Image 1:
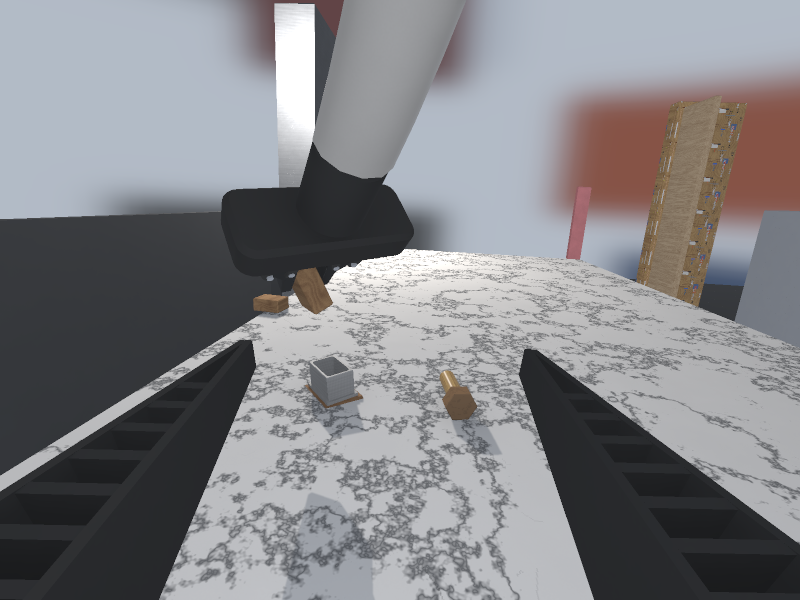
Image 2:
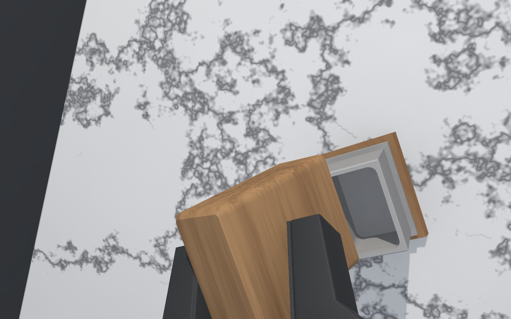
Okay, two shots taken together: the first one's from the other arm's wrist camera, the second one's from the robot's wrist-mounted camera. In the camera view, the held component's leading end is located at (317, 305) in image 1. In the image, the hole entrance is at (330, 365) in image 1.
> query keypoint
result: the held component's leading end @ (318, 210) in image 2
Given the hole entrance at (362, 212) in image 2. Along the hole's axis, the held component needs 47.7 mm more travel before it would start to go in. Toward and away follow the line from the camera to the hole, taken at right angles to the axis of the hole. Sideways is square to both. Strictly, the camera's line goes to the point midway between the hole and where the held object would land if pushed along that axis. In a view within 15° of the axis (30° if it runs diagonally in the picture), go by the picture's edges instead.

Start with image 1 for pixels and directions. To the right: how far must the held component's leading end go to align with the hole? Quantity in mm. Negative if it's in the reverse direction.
5.8

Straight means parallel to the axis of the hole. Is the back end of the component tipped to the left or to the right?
left

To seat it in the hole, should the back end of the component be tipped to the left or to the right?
right

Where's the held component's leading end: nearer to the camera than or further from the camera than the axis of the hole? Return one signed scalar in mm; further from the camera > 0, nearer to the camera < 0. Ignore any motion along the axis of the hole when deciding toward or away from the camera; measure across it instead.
16.0

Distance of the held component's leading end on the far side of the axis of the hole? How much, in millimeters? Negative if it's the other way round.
16.0

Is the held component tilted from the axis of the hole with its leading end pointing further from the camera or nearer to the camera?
further

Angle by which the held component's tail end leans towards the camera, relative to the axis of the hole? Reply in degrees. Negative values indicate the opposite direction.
8
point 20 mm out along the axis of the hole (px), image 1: (328, 343)
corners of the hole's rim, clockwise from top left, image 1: (311, 362), (333, 355), (350, 369), (327, 376)
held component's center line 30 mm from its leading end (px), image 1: (301, 273)
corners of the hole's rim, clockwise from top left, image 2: (324, 178), (374, 165), (401, 247), (351, 257)
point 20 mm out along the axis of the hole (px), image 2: (353, 232)
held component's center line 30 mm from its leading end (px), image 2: (244, 260)
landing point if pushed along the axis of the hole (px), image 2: (349, 169)
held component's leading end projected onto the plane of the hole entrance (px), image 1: (322, 358)

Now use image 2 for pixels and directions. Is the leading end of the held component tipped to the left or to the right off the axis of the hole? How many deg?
right, 15°

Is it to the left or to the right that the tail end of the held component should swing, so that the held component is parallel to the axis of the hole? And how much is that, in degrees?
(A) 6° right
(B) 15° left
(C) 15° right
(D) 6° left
C
